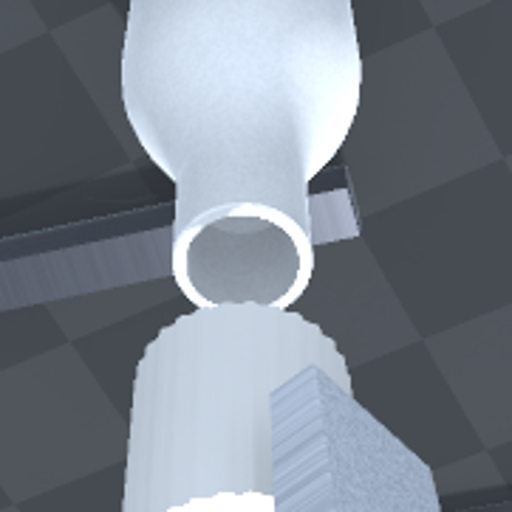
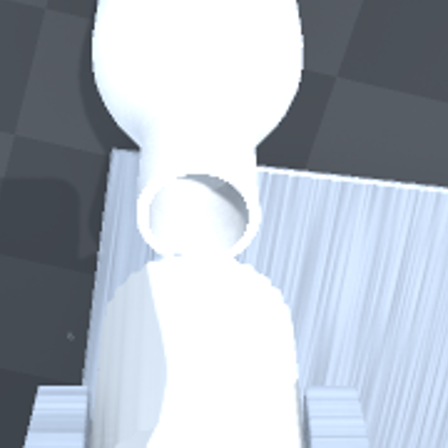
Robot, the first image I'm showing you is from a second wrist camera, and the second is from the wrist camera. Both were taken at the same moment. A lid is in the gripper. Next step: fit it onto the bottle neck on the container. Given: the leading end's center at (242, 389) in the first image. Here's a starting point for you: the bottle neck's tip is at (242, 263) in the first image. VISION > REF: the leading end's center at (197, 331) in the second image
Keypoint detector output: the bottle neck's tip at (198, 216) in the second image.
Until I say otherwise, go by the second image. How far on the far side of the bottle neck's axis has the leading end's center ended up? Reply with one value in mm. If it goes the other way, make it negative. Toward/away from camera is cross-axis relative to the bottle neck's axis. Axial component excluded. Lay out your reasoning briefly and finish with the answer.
The second image: leading end at (197, 331), bottle neck at (198, 216)
The first image: leading end at (242, 389), bottle neck at (242, 263)
Let g be the gap along the axis, d the offset away from the second image's camera, and s the offset to the right in the second image
s ≈ -0.2 mm
In the second image it looks 13.0 mm out along the axis: 0.6 g + 0.8 d = 13.0
In the first image it looks 12.6 mm out along the axis: 0.61 g - 0.59 d + 0.53 s = 12.6
Solving: g = 21.2 mm, d = 0.4 mm
=> 0.4
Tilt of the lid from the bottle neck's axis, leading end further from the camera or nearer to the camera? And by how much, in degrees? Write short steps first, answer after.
Leading end at (197, 331)
10 mm back along its center line: (197, 395)
If it were straight, that would be at (197, 396)
The difference has a component of 0.1 px nearer to the camera
At about 7.15 px/mm, that's 0.1 / 7.15 = 0.0 mm
Its tail end leans asin(0.0 / 10) = 0° that way
=> 0°
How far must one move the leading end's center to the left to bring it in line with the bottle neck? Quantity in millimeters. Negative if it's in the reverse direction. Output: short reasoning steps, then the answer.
Leading end at (197, 331), bottle neck at (198, 216)
Gap along the axis ≈ 21.3 mm
Pushed straight on, it lands at (197, 218)
Its miss has a component of 1.2 px to the left
Scale that way ≈ 7.48 px/mm
Offset = 1.2 / 7.48 = 0.2 mm
=> -0.2
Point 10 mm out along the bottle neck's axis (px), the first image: (242, 319)
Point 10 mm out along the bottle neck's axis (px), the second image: (198, 266)
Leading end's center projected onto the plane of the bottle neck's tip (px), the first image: (241, 261)
